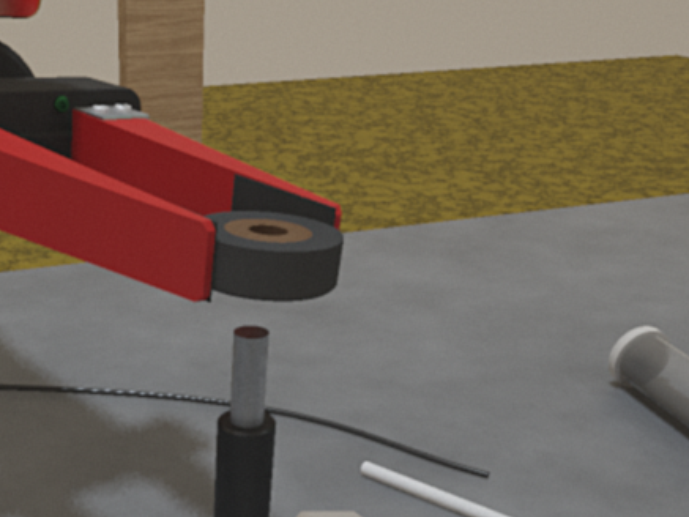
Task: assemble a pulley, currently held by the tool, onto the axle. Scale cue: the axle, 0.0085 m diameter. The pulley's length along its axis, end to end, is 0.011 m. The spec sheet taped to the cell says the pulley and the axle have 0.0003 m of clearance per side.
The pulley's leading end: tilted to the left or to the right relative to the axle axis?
left
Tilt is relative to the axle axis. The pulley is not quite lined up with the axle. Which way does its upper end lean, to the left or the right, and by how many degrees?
To the right, 3°
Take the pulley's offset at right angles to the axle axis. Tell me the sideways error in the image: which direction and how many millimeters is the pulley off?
Right, 2.0 mm
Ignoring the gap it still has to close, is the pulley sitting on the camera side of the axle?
No
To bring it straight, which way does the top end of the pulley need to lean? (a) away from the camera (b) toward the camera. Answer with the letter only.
b
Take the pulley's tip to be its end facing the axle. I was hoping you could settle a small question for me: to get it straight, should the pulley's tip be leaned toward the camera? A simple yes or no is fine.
No
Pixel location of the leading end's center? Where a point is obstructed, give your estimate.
x=262, y=278
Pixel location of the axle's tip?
x=251, y=332
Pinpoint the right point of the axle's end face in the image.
x=269, y=332
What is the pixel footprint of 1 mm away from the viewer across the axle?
1.6
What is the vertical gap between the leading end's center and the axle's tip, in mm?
12.0 mm
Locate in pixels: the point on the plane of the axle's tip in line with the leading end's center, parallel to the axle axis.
x=259, y=327
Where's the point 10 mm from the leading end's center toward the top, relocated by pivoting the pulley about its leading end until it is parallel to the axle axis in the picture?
x=265, y=236
